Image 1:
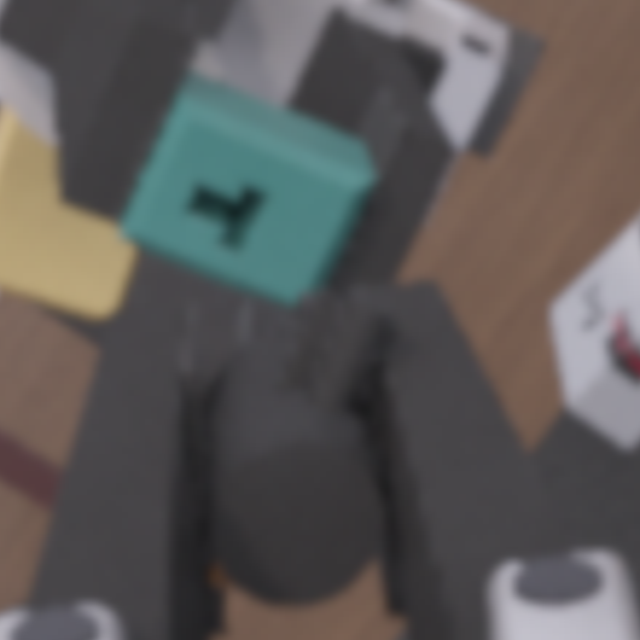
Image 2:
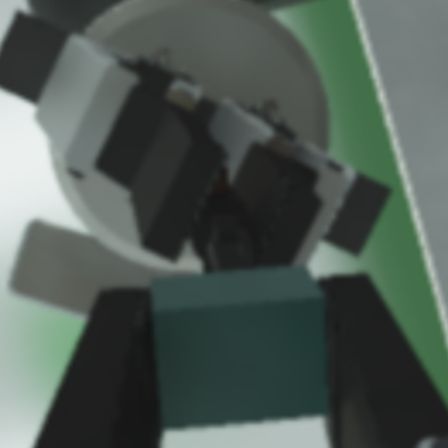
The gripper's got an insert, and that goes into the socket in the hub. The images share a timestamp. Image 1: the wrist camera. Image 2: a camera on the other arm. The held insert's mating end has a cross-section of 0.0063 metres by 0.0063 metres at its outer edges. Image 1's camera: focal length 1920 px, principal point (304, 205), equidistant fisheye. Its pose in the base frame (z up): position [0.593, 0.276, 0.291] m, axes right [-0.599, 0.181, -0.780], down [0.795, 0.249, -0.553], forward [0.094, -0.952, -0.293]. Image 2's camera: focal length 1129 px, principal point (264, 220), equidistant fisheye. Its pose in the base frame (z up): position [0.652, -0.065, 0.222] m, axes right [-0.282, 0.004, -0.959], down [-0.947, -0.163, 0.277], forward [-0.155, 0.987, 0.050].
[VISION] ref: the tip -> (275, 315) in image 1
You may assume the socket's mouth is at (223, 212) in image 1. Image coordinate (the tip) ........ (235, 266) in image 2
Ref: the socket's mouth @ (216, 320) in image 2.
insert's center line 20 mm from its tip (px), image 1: (283, 391)
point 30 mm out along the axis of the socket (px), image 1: (225, 310)
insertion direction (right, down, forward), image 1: [-0.05, -0.28, 0.96]
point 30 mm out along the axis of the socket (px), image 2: (203, 262)
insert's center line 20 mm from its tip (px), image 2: (224, 239)
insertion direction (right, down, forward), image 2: [0.11, 0.24, -0.97]
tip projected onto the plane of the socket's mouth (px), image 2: (251, 317)
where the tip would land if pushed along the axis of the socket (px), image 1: (267, 230)
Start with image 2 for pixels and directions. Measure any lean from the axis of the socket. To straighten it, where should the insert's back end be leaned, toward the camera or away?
It should be leaned toward the camera.
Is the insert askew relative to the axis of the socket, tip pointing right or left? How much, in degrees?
1 degree right
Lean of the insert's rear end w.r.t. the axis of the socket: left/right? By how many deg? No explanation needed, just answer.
1 degree left
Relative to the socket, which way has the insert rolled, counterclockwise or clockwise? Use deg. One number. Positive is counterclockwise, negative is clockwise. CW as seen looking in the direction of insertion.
3
